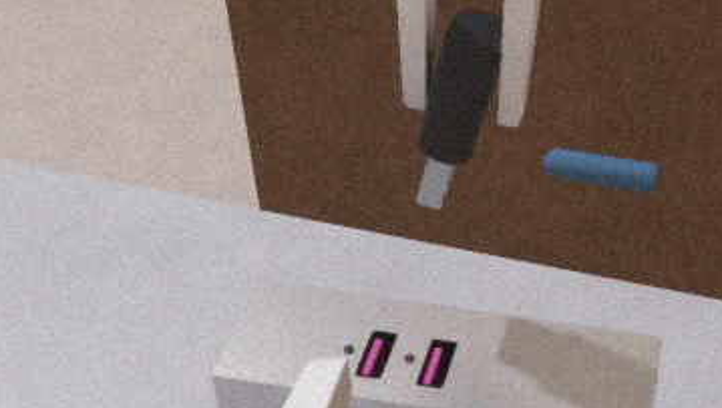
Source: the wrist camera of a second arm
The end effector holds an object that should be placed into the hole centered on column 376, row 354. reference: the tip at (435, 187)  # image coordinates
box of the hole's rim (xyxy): [353, 329, 398, 379]
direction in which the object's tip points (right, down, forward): [-0.29, 0.69, 0.67]
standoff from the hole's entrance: 26.5 mm
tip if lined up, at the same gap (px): (366, 247)
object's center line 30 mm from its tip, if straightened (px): (428, 48)
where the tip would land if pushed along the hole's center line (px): (440, 293)
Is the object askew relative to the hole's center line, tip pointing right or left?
left
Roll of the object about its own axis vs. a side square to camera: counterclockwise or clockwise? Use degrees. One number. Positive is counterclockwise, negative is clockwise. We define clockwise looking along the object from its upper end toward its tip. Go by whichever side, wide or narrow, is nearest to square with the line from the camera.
-5
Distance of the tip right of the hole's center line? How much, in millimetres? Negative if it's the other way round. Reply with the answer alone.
+13.1
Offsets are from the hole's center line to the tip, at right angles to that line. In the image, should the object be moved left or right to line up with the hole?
Left
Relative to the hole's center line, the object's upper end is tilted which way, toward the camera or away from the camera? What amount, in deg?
toward, 4 degrees
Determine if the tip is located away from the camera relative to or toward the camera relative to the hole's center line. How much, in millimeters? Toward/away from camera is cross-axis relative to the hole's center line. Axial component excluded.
away, 15.9 mm
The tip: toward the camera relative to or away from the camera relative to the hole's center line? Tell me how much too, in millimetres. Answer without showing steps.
away, 15.9 mm
